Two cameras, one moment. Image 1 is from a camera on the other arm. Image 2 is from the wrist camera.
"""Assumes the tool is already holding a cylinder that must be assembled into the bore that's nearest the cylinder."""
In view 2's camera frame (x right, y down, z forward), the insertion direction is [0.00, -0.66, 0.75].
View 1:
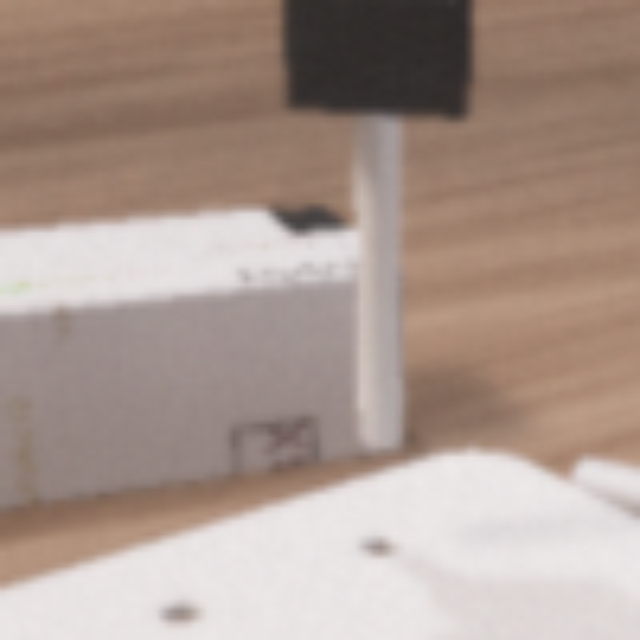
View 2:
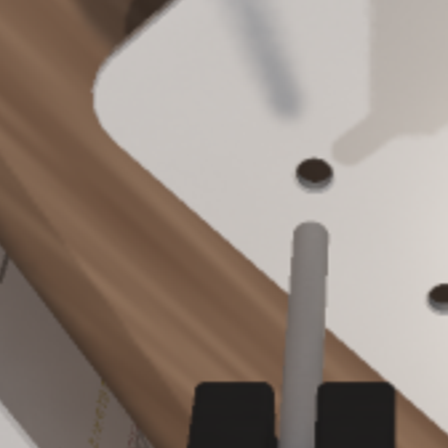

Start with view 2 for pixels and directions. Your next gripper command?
It's lined up and straight, so guide it straight in.
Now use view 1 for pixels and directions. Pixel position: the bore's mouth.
[381, 544]
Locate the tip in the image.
[380, 439]
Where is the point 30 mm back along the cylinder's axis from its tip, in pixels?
[377, 176]
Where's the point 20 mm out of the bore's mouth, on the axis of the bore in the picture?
[379, 381]
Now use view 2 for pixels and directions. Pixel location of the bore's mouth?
[314, 175]
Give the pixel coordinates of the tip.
[311, 233]
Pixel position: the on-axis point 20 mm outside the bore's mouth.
[309, 267]
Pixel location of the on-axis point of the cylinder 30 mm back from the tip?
[301, 392]
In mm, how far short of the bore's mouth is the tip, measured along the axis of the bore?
13.1 mm
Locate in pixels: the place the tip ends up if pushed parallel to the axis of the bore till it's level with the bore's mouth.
[314, 175]
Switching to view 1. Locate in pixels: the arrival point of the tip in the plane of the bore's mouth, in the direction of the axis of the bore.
[381, 545]
